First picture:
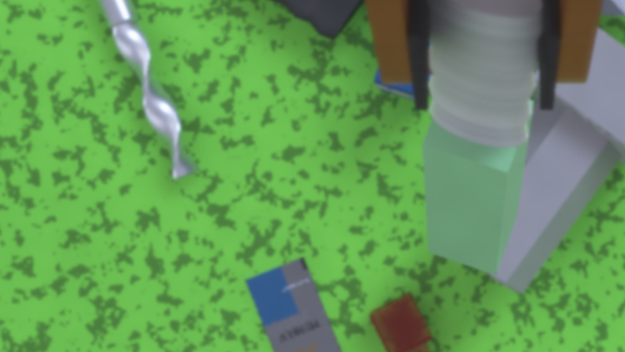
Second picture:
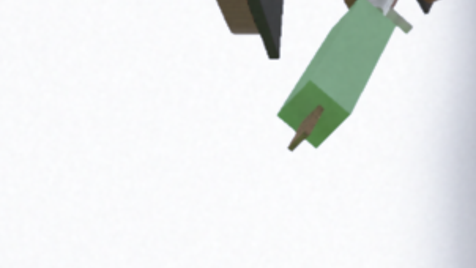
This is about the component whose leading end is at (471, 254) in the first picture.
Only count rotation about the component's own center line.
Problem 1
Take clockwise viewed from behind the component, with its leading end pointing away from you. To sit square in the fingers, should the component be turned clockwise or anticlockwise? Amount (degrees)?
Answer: Anticlockwise, 19 deg
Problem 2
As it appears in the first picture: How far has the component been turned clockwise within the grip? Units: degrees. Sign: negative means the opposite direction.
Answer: 19
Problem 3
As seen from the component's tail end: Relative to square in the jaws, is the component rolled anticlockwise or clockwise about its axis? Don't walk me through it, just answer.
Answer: Clockwise
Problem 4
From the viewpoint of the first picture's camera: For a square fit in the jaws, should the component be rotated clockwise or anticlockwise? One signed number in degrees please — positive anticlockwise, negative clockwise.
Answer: 19
